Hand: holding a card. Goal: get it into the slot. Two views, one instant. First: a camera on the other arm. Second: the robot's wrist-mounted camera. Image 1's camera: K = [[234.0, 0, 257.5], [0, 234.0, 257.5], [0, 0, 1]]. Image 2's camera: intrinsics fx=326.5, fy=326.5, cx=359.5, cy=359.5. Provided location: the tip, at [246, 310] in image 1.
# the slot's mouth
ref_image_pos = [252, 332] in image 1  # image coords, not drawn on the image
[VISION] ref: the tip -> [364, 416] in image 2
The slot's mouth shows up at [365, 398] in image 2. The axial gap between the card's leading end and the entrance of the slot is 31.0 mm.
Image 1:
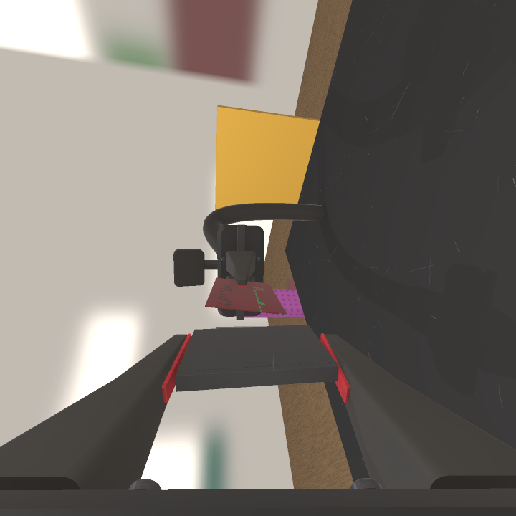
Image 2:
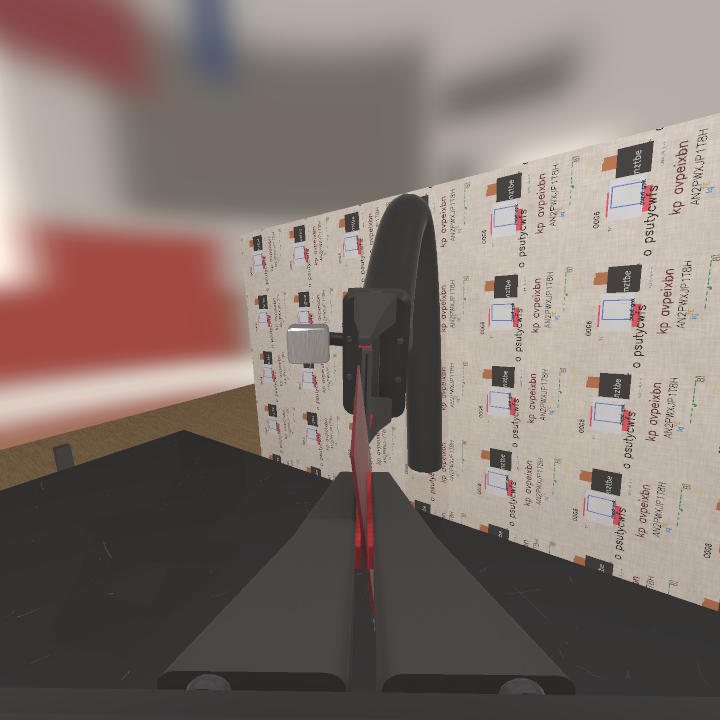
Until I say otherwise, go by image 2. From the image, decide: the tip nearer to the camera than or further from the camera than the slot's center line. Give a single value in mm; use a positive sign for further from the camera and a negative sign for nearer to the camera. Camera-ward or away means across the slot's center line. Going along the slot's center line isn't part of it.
-1.9

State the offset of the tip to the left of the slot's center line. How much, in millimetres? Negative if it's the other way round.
+0.8

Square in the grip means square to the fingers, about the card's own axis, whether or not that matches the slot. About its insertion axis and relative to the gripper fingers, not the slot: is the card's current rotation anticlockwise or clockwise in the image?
anticlockwise

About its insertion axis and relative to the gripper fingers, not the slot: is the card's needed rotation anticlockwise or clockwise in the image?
clockwise

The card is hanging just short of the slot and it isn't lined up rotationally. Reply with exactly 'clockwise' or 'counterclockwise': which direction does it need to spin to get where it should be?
clockwise

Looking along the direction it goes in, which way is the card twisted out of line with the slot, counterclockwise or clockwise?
It's twisted 8° counterclockwise out of line.

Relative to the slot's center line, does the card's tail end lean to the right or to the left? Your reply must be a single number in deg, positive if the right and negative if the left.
0
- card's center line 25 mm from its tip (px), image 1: [245, 299]
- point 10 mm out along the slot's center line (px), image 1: [251, 324]
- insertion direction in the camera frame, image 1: [0.09, 0.13, -0.99]
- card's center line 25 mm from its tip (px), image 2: [364, 439]
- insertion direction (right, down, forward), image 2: [0.01, -0.23, 0.97]
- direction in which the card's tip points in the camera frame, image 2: [0.01, -0.23, 0.97]
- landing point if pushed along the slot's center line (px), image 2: [364, 396]
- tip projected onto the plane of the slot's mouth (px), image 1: [249, 331]

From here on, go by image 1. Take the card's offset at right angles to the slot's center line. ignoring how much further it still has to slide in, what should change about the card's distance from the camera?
make it farther
